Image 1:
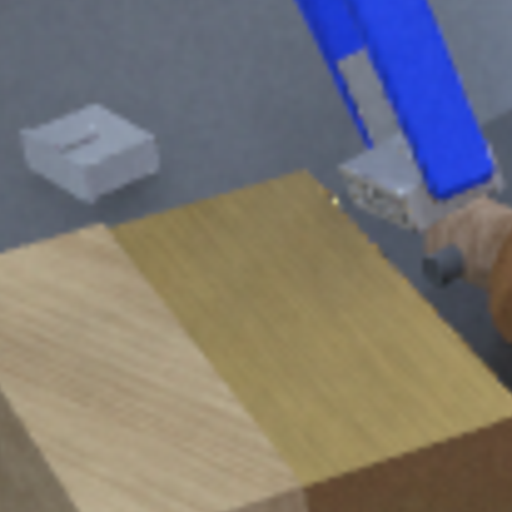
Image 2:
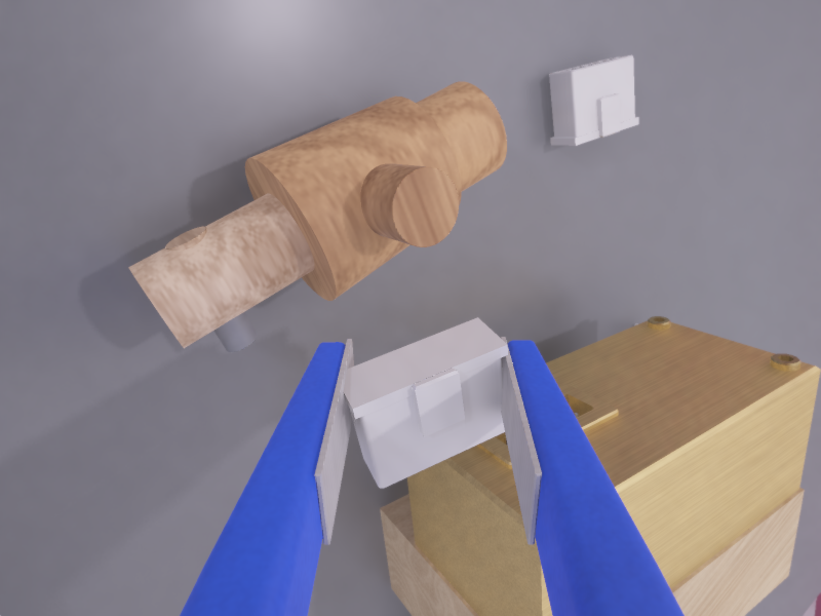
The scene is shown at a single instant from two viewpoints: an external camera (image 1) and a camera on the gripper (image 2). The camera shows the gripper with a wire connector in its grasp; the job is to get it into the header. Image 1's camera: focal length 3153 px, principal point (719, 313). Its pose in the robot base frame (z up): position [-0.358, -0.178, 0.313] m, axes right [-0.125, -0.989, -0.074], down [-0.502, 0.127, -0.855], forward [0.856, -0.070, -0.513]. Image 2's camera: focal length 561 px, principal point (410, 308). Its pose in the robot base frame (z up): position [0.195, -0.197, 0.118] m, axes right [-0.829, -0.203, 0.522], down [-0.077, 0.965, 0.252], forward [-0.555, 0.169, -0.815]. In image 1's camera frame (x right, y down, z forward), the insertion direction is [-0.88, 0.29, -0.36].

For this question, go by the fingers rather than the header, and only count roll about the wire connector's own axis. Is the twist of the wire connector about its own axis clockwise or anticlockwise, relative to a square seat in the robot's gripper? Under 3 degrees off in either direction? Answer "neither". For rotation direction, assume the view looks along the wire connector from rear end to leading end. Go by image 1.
Anticlockwise
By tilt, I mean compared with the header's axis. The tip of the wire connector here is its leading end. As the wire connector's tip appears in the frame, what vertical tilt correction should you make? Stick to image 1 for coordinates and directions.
Tip tilted up
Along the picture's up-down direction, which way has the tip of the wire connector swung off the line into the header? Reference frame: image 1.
Downward
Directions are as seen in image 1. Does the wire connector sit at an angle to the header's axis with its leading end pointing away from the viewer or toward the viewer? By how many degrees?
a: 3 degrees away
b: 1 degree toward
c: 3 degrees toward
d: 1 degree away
c
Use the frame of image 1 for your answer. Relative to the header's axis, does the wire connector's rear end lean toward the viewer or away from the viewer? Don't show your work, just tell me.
Away
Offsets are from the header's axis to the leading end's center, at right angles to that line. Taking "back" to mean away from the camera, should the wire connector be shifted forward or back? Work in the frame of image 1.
forward
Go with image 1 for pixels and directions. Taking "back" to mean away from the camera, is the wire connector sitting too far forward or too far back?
too far back
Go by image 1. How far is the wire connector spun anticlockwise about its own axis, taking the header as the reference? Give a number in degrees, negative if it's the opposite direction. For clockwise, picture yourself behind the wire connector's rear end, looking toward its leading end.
-9
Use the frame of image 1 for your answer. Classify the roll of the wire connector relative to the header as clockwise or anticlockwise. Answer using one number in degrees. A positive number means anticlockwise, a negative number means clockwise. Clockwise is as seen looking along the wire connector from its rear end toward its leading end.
-9
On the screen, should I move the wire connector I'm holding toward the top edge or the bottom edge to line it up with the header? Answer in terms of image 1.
bottom
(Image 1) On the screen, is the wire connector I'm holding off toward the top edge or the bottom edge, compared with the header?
top
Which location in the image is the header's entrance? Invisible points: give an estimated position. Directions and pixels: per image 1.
(386, 347)
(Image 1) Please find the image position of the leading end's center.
(377, 199)
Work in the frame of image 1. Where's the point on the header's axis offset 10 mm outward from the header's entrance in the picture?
(440, 330)
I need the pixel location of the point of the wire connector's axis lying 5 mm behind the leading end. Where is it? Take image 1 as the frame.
(400, 186)
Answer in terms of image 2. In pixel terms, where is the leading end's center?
(435, 443)
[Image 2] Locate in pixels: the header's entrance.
(541, 419)
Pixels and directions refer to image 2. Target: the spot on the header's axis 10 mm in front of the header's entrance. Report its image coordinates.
(540, 378)
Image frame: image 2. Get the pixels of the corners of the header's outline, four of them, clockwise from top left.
(485, 430), (566, 393), (595, 408), (512, 449)
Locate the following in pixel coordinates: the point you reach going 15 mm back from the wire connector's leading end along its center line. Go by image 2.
(423, 376)
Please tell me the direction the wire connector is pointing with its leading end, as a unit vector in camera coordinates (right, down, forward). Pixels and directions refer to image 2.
[0.15, 0.83, 0.54]
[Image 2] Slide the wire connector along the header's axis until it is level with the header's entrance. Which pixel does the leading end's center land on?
(441, 506)
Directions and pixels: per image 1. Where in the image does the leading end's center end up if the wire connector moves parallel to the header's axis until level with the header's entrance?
(307, 221)
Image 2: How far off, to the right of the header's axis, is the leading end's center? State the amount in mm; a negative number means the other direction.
-20.5
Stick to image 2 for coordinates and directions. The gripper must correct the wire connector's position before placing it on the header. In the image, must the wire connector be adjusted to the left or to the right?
To the right
